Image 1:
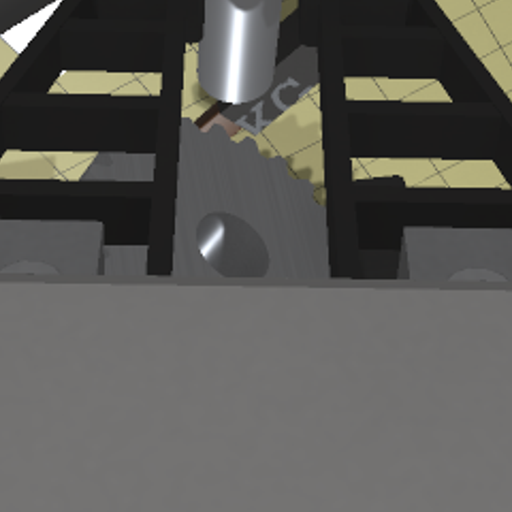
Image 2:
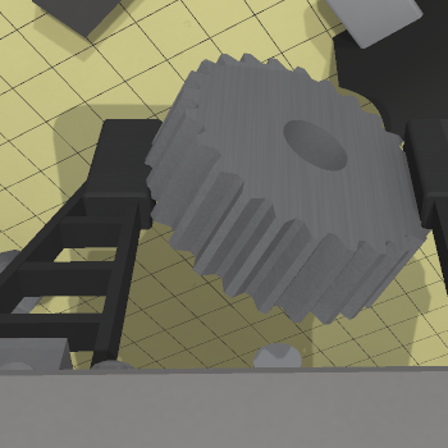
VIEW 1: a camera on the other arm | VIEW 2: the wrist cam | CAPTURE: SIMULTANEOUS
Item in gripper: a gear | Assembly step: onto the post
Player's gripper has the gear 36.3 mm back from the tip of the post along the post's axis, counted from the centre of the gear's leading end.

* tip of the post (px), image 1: (235, 72)
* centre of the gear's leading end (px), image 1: (233, 246)
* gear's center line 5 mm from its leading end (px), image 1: (215, 267)
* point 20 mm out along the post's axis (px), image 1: (226, 170)
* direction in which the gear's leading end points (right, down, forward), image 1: [0.52, -0.71, -0.48]
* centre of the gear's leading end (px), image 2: (268, 214)
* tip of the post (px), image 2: (277, 360)
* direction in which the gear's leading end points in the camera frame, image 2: [-0.48, 0.72, 0.51]
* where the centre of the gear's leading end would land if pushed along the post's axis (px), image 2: (269, 366)
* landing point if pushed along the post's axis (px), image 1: (249, 80)
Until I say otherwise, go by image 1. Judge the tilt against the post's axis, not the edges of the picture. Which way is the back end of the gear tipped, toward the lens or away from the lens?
Toward the lens
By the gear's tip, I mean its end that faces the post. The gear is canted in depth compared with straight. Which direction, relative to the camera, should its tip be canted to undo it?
Toward the camera
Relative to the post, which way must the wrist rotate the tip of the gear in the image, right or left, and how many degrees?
Left, 26 degrees
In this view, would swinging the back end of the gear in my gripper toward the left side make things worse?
Yes
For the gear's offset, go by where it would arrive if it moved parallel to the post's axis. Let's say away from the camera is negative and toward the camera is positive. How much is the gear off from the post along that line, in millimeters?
+1.0 mm
